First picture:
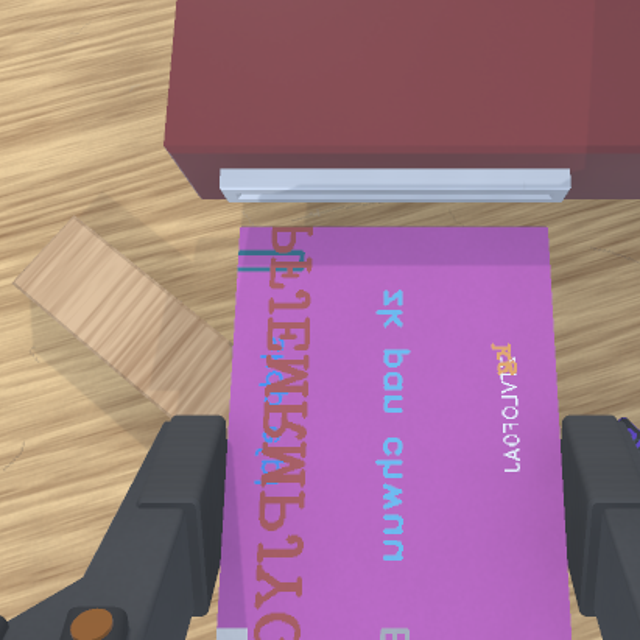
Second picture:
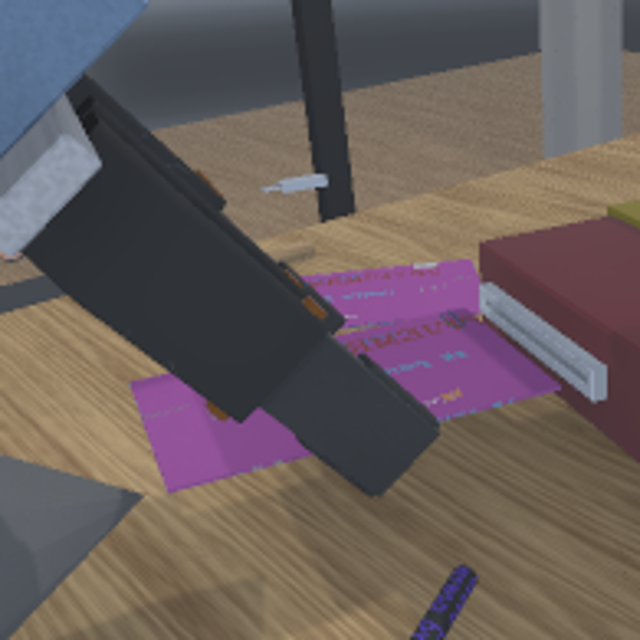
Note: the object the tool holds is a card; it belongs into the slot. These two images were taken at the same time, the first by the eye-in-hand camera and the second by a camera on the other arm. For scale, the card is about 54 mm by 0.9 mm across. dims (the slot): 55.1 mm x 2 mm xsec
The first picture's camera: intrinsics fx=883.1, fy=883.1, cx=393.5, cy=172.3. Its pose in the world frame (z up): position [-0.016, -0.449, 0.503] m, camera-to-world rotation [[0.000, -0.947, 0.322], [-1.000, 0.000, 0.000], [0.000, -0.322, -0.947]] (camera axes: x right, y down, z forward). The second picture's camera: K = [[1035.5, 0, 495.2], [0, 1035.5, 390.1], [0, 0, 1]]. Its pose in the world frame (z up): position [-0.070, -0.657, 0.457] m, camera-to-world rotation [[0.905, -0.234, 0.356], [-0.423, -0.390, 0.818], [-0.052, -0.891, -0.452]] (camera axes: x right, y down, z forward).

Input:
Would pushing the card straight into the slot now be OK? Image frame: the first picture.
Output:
Yes. It's lined up and straight, so guide it straight in.
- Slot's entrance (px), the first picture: (395, 196)
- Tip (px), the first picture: (393, 227)
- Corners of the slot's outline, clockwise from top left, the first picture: (241, 194), (548, 194), (547, 198), (243, 198)
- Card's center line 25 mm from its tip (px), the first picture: (393, 371)
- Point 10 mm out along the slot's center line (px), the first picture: (395, 251)
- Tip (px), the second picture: (509, 344)
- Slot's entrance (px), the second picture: (529, 338)
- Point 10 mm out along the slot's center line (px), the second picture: (492, 347)
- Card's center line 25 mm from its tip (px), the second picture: (413, 367)
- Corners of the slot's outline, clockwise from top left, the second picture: (483, 299), (584, 376), (584, 384), (484, 306)
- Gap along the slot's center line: 6 mm
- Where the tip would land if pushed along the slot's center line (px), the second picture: (529, 339)
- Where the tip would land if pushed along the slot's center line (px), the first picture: (393, 197)
